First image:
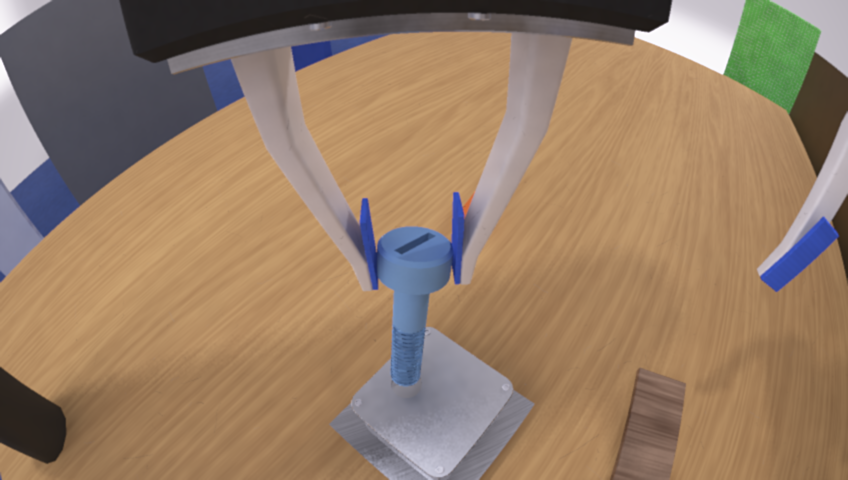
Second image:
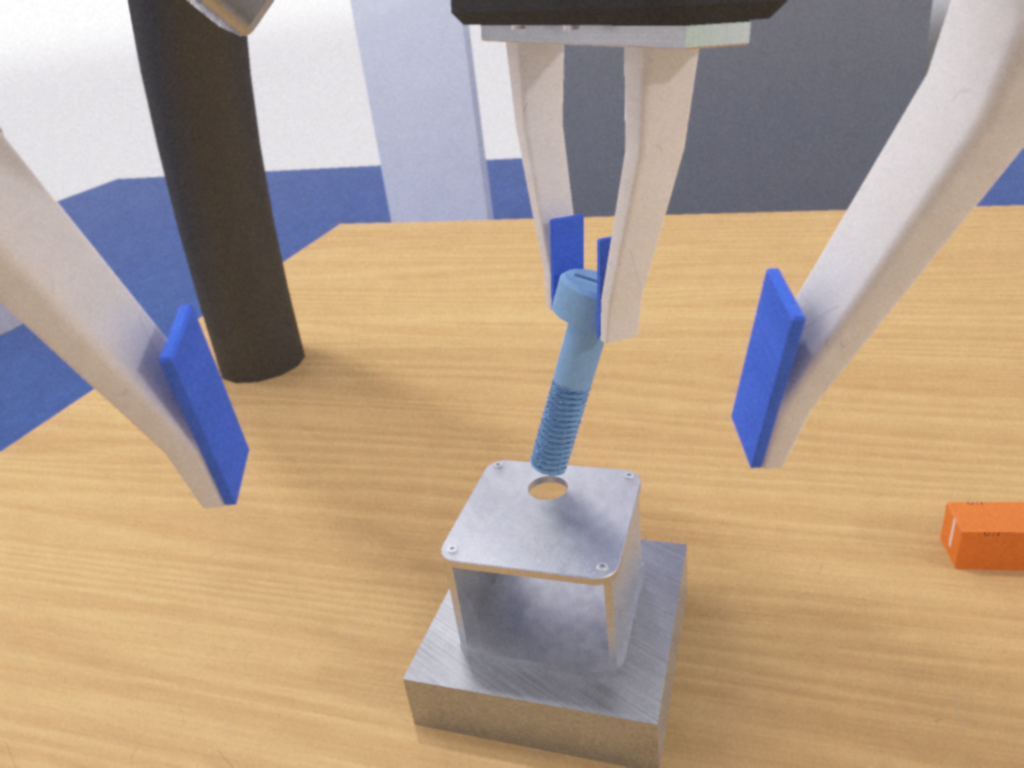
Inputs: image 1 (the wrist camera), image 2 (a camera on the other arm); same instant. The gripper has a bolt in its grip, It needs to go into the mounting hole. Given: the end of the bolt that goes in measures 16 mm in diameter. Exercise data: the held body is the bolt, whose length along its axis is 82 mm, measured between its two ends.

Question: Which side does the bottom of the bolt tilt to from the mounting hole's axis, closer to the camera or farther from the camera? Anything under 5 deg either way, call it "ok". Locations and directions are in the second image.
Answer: ok

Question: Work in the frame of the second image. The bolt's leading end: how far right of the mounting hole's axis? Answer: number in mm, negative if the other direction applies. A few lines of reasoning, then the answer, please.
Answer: Bottom at (547, 466), mounting hole at (547, 487)
Gap along the axis ≈ 10.6 mm
Pushed straight in, it lands at (550, 486)
Its miss has a component of 2.3 px right
Scale that way ≈ 2.37 px/mm
Offset = 2.3 / 2.37 = 1.0 mm
Answer: 1.0

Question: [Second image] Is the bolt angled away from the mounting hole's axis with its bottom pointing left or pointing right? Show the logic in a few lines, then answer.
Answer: Bottom at (547, 466)
50 mm back along its center line: (578, 359)
If it were straight, that would be at (536, 359)
The difference has a component of 42.2 px right
At about 2.58 px/mm, that's 42.2 / 2.58 = 16.4 mm
Its tail end leans asin(16.4 / 50) = 19° that way, so its bottom points left
Answer: left
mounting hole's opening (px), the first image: (406, 383)
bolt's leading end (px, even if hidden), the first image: (405, 375)
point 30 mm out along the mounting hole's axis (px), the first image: (402, 363)
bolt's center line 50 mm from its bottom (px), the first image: (410, 305)
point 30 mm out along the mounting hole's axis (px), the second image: (541, 427)
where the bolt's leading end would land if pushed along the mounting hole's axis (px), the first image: (406, 382)
